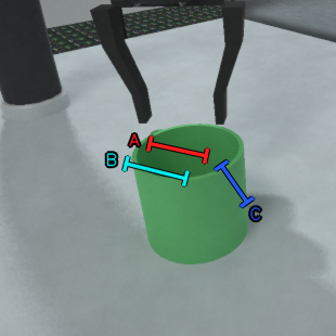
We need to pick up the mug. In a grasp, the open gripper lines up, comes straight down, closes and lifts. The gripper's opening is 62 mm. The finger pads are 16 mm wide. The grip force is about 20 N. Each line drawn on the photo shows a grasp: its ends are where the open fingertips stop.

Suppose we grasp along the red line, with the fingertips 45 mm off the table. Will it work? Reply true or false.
false
